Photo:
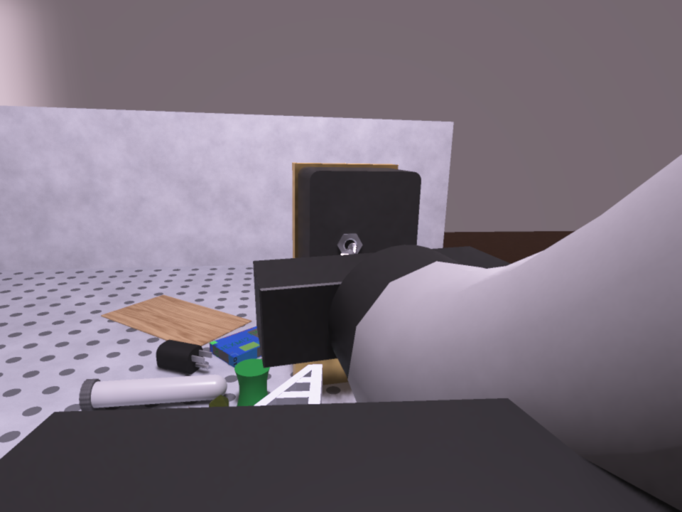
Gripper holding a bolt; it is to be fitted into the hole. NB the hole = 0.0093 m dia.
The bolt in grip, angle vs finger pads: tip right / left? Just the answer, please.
Right

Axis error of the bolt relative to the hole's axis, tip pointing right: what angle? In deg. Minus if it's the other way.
+22

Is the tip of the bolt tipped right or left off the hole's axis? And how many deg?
Right, 22 degrees
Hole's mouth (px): (350, 245)
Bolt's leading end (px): (353, 247)
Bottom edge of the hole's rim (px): (350, 250)
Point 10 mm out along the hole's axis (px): (353, 248)
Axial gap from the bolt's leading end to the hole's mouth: 8 mm
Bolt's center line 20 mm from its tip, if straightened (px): (360, 253)
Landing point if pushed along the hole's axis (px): (350, 245)
